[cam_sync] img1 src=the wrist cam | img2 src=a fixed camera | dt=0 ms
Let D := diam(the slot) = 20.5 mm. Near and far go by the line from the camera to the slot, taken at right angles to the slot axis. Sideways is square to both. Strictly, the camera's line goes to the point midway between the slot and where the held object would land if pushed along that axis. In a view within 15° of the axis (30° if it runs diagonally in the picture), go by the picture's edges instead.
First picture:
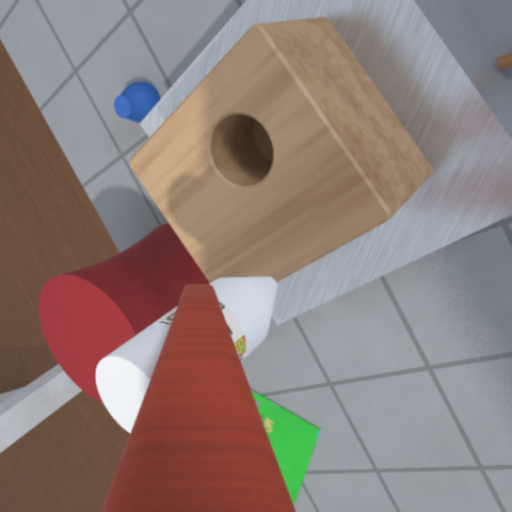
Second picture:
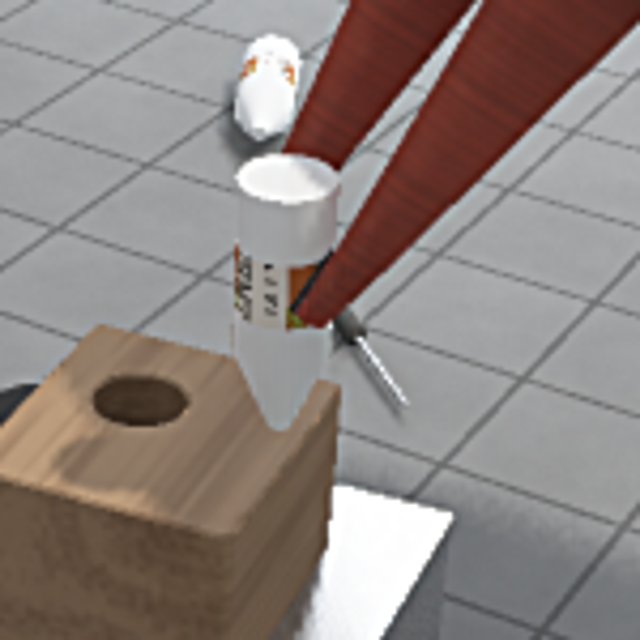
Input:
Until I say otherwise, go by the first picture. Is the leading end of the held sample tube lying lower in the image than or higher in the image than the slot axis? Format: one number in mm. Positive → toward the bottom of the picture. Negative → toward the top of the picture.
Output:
36

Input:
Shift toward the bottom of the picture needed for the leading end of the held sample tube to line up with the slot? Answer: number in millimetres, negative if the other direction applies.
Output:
-36

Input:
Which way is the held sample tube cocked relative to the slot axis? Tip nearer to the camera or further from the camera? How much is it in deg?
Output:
Nearer, 0.9°

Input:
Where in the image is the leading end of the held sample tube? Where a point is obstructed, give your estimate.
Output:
[269, 284]

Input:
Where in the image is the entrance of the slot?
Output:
[239, 151]

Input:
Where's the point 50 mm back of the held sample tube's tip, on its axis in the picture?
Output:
[152, 380]

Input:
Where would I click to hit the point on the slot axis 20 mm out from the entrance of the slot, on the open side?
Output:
[198, 169]

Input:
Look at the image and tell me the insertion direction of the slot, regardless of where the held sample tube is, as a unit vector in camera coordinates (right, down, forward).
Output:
[0.58, -0.38, 0.72]

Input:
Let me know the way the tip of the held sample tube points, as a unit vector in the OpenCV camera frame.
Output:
[0.60, -0.37, 0.71]

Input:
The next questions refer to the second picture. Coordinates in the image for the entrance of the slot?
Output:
[139, 399]

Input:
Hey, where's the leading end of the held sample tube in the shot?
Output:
[279, 423]

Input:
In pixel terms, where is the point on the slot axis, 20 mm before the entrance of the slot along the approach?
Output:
[142, 318]

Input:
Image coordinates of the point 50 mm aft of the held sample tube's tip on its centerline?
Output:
[287, 209]

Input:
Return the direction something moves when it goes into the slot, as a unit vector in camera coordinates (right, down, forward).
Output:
[-0.06, 0.87, 0.48]

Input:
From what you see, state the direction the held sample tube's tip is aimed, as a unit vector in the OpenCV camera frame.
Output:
[-0.03, 0.87, 0.49]

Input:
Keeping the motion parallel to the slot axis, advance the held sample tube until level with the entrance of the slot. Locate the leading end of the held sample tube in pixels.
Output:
[276, 463]

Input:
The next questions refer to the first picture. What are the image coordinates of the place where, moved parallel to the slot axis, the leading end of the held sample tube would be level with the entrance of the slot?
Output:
[285, 270]
